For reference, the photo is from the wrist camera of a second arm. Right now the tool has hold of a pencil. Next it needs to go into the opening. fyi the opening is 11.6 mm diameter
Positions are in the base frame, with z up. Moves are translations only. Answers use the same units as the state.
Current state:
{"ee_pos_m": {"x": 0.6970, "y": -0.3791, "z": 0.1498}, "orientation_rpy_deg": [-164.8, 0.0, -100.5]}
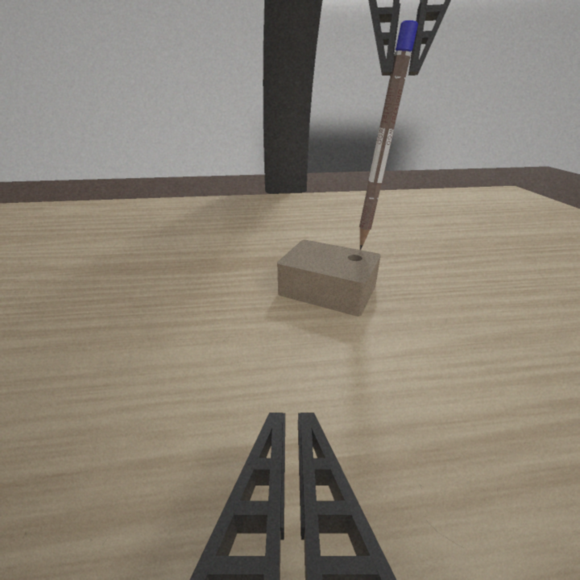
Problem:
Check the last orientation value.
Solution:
[-164.8, 0.0, -100.5]
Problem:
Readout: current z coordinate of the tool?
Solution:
0.1498 m
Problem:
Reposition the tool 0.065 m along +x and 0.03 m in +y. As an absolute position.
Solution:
{"x": 0.7620, "y": -0.3491, "z": 0.1498}
